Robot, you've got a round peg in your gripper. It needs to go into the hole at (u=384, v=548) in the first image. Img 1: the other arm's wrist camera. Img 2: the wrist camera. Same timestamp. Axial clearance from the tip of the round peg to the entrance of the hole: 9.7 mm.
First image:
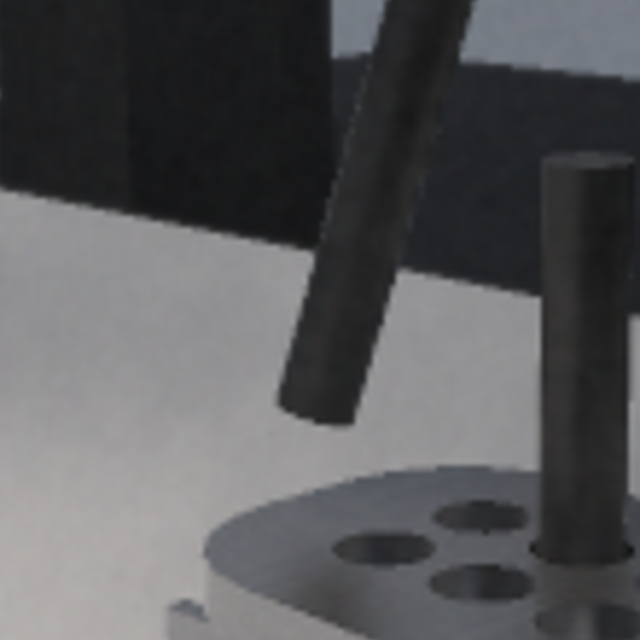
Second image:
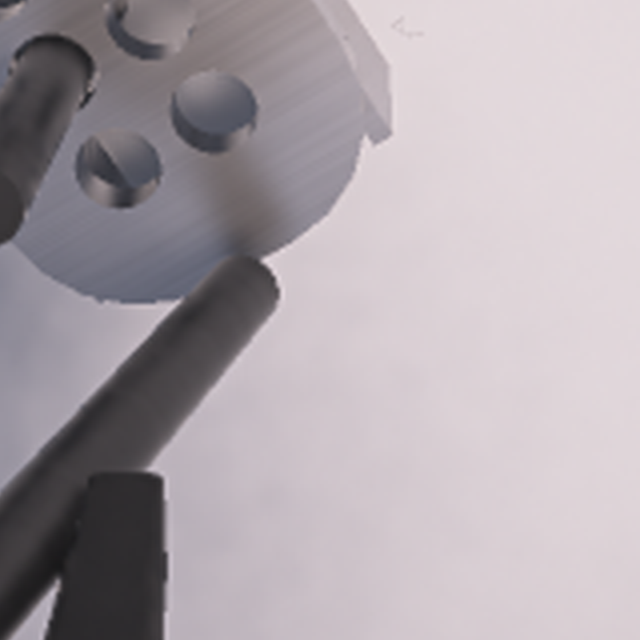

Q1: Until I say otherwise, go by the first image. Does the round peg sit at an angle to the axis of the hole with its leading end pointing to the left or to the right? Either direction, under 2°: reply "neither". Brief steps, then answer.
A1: Leading end at [314, 411]
30 mm back along its center line: [386, 156]
If it were straight, that would be at [309, 146]
The difference has a component of 76.8 px to the right
At about 9.19 px/mm, that's 76.8 / 9.19 = 8.4 mm
Its tail end leans asin(8.4 / 30) = 16° that way, so its leading end points to the left
Answer: Left
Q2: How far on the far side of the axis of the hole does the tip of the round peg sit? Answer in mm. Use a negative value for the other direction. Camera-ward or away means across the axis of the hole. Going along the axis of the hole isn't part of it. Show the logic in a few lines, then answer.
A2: The first image: leading end at [314, 411], hole at [384, 548]
The second image: leading end at [244, 289], hole at [214, 112]
Let g be the gap along the axis, d the offset away from the first image's camera, and s the offset to the right in the first image
s ≈ -7.4 mm
In the first image it looks 15.4 mm out along the axis: 0.94 g + 0.33 d + 0.01 s = 15.4
In the second image it looks 20.4 mm out along the axis: 0.35 g + 0.93 d + 0.08 s = 20.4
Solving: g = 9.8 mm, d = 18.9 mm
Answer: 18.9
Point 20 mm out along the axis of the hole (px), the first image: [382, 364]
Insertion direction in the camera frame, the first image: [0.01, 0.96, 0.28]
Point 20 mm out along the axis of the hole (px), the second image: [198, 172]
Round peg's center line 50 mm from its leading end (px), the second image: [63, 495]
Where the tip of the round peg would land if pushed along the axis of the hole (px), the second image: [249, 256]
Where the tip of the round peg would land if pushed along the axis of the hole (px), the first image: [316, 493]
